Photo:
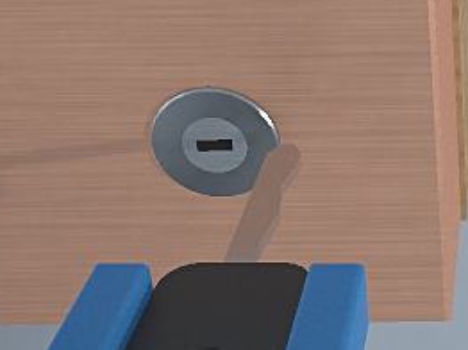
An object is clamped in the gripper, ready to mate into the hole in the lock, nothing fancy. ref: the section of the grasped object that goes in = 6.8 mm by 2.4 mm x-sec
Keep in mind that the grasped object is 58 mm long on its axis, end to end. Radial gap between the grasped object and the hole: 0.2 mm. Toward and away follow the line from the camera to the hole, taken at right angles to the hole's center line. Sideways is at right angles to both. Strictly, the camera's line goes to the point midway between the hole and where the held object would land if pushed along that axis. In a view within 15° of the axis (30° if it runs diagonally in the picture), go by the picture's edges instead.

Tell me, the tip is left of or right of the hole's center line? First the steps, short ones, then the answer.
Tip at (289, 149), hole at (214, 145)
Gap along the axis ≈ 5.4 mm
Pushed straight in, it lands at (295, 133)
Its miss has a component of 69.1 px right
Scale that way ≈ 5.14 px/mm
Offset = 69.1 / 5.14 = 13.4 mm
Final answer: right
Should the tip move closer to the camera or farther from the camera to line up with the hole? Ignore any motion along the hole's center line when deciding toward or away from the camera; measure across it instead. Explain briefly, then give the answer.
Tip at (289, 149), hole at (214, 145)
Gap along the axis ≈ 5.4 mm
Pushed straight in, it lands at (295, 133)
Its miss has a component of 39.9 px closer to the camera
Scale that way ≈ 4.24 px/mm
Offset = 39.9 / 4.24 = 9.4 mm
Final answer: farther
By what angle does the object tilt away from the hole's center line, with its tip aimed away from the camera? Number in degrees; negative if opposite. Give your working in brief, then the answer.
If it were straight, the object would be seen about 37° from end-on
It's seen about 37° from end-on
Its rear end leans 37 - 37 = 0°
Final answer: 0
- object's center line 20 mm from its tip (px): (263, 216)
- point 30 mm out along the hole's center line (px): (163, 248)
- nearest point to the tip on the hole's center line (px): (206, 161)
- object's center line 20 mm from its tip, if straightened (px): (263, 216)
